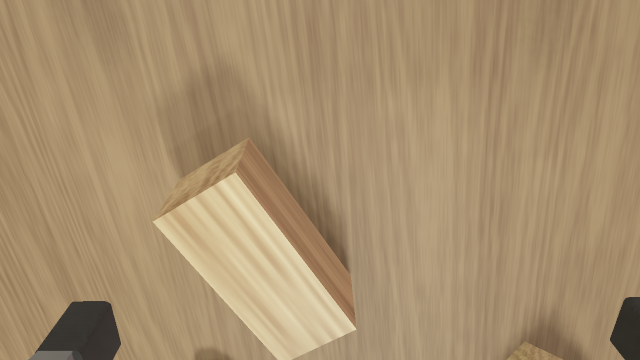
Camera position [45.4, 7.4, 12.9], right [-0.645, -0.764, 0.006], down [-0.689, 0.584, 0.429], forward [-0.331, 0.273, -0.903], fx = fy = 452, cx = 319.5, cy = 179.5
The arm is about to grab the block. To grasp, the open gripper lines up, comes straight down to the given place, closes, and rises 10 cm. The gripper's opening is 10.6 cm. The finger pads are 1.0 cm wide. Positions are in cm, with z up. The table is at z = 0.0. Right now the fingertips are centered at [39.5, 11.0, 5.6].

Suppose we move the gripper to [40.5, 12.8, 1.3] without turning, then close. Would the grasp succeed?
Yes

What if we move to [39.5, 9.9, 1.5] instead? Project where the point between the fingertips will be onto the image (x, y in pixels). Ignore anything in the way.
[383, 201]

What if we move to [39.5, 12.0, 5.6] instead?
[331, 343]
